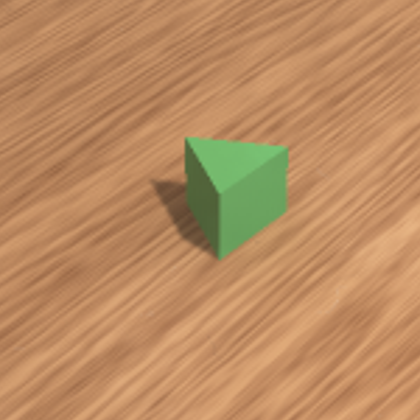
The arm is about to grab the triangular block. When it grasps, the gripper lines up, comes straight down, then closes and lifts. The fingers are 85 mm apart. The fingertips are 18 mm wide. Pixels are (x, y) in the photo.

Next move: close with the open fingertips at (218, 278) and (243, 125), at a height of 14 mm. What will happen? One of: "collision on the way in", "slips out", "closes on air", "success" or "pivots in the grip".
success
